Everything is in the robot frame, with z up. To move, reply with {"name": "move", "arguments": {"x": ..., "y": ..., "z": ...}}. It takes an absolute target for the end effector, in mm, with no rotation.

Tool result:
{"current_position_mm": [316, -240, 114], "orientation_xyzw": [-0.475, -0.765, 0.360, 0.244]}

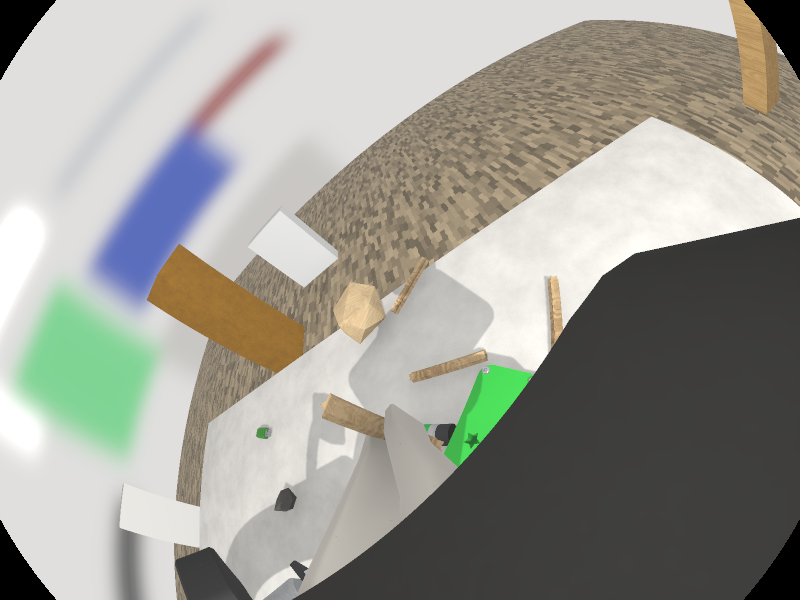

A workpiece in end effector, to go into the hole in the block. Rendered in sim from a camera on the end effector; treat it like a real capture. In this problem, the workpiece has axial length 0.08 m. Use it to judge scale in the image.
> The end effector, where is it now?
[316, -240, 114]
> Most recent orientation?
[-0.475, -0.765, 0.360, 0.244]
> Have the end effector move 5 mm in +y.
{"name": "move", "arguments": {"x": 316, "y": -235, "z": 114}}
